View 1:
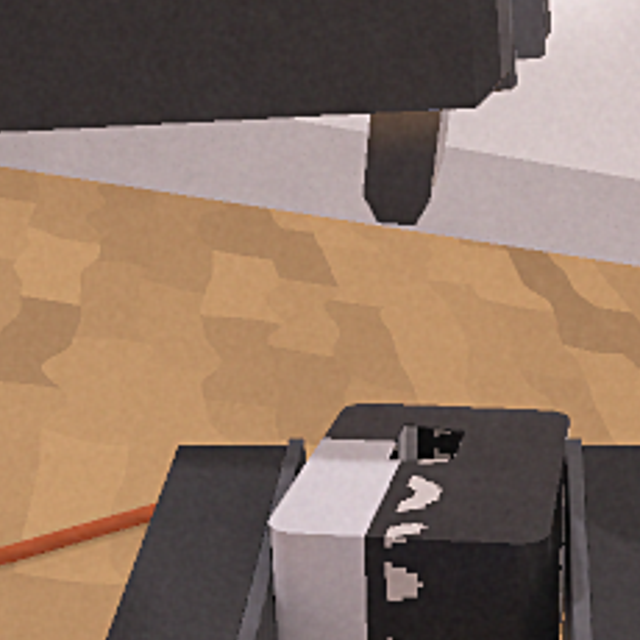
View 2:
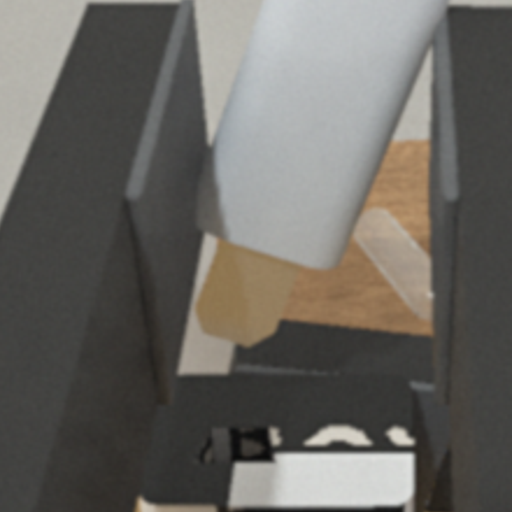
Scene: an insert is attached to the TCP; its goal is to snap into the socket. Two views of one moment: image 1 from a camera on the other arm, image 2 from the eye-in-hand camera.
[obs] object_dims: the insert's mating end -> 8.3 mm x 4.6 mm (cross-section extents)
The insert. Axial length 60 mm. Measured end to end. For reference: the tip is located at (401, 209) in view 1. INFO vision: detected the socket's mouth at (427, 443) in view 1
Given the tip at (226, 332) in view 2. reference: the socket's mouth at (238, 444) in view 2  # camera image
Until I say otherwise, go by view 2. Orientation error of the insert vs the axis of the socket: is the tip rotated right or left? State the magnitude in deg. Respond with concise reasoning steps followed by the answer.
Tip at (226, 332)
30 mm back along its center line: (328, 72)
If it were straight, that would be at (205, 77)
The difference has a component of 125.3 px right
At about 11.08 px/mm, that's 125.3 / 11.08 = 11.3 mm
Its rear end leans asin(11.3 / 30) = 22° that way, so its tip points left
Answer: 22 degrees left
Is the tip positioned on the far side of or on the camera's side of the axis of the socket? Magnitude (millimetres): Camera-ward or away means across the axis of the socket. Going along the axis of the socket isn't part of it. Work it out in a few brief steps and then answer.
View 2: tip at (226, 332), socket at (238, 444)
View 1: tip at (401, 209), socket at (427, 443)
Let g be the gap along the axis, d the offset away from view 2's camera, and s the offset to the right in view 2
s ≈ -0.2 mm
In view 2 it looks 10.9 mm out along the axis: 0.68 g + 0.73 d = 10.9
In view 1 it looks 16.9 mm out along the axis: 0.95 g + 0.01 d - 0.32 s = 16.9
Solving: g = 17.7 mm, d = -1.6 mm
Answer: 1.6 mm to the camera's side
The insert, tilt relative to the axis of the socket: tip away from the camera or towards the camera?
Towards
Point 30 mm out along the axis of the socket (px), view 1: (422, 31)
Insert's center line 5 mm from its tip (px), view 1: (408, 147)
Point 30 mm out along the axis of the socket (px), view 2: (219, 226)
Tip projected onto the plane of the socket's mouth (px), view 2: (237, 456)
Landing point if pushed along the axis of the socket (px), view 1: (405, 442)
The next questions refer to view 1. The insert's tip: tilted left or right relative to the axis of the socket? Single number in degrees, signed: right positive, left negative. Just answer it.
-7
